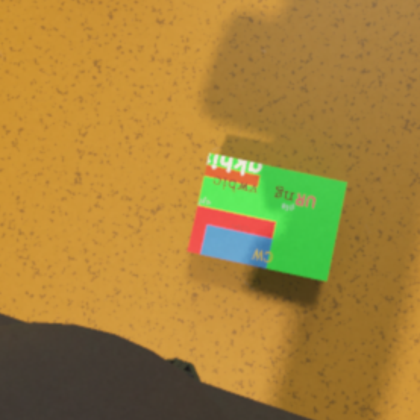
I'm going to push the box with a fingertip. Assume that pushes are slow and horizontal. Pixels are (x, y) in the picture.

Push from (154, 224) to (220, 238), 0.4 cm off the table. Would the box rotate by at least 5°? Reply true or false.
true
